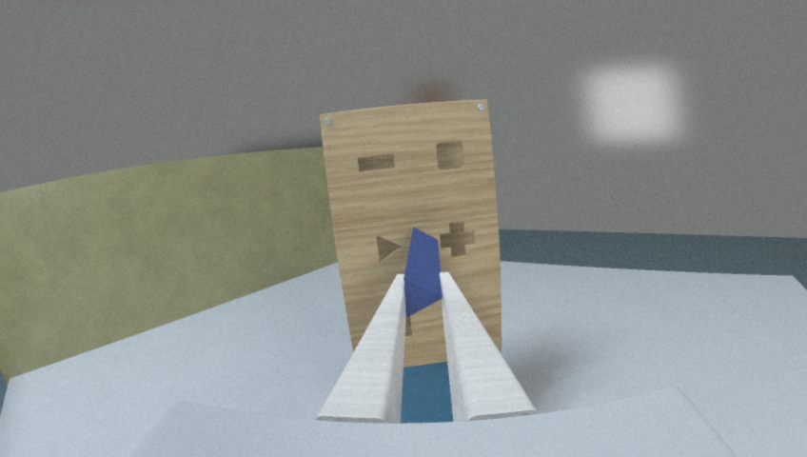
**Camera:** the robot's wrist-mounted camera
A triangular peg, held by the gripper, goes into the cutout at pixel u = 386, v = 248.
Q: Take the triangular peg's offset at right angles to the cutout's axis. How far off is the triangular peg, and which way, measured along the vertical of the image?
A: 5.9 mm toward the top

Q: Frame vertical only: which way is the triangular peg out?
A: Toward the top

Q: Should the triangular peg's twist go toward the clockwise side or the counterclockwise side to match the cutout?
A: counterclockwise

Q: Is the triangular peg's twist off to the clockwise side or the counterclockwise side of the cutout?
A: clockwise

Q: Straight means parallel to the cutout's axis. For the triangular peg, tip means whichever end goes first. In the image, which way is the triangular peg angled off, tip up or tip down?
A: Tip up

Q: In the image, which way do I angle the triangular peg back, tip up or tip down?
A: Tip down

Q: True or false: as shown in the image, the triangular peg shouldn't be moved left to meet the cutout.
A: False

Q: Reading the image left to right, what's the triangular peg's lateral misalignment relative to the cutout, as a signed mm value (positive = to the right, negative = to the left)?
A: +23.9 mm

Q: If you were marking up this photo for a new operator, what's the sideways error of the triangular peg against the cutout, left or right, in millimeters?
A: Right, 23.9 mm

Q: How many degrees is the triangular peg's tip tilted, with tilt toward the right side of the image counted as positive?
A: 8°

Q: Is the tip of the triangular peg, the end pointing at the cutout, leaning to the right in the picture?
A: Yes
